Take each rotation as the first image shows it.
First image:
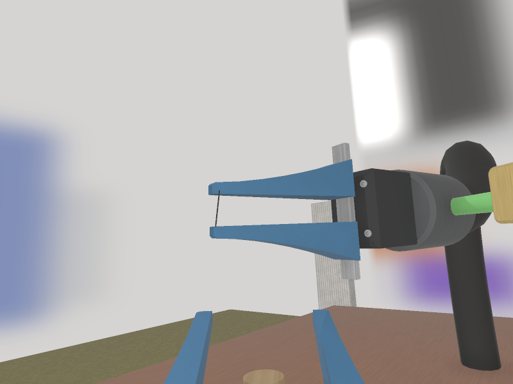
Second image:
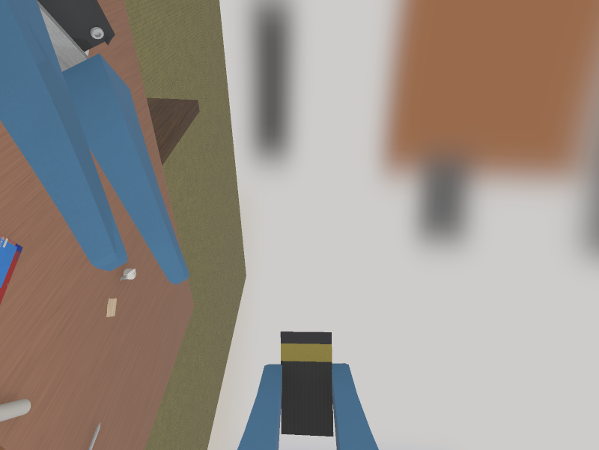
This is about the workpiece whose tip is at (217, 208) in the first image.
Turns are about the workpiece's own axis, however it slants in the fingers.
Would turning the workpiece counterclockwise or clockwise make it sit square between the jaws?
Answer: counterclockwise
